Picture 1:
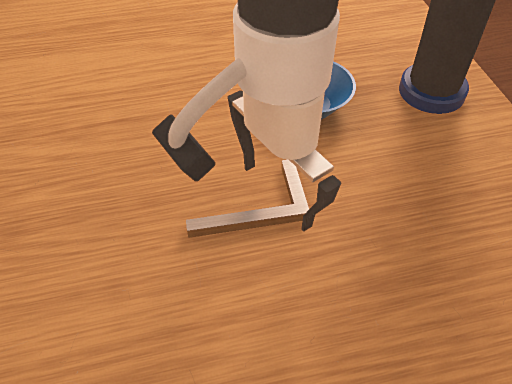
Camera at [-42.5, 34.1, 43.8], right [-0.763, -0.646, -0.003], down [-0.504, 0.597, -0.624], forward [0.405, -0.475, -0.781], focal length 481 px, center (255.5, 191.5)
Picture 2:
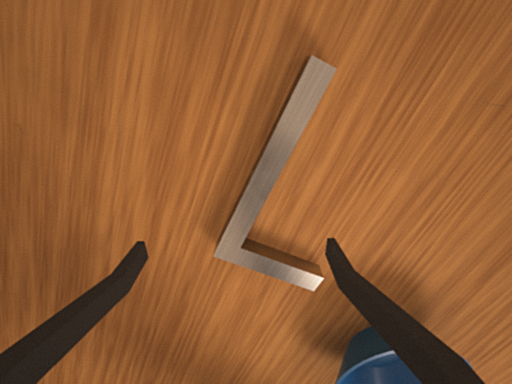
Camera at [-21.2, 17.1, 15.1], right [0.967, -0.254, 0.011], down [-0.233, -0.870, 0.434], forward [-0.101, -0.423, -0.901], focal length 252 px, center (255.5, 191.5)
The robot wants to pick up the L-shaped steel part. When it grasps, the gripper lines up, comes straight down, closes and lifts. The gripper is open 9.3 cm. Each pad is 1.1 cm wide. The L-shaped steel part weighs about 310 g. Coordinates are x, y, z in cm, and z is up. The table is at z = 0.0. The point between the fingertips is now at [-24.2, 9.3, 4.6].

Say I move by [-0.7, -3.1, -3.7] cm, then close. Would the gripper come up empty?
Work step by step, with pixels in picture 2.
Open fingertips: [176, 251] and [308, 249]
Their height above the table: 0.9 cm
Way in: clear.
The fingers overlap it by 0.5 cm from their tips.
Width at the pads: 4.2 cm
Once gripped, the pads press on it about 20° from head-on.
Weight: about 310 g
Center of mass: [269, 207], 4.0 cm horizontally from the middle of where it's gripped
The pads can hold that.
Answer: No.
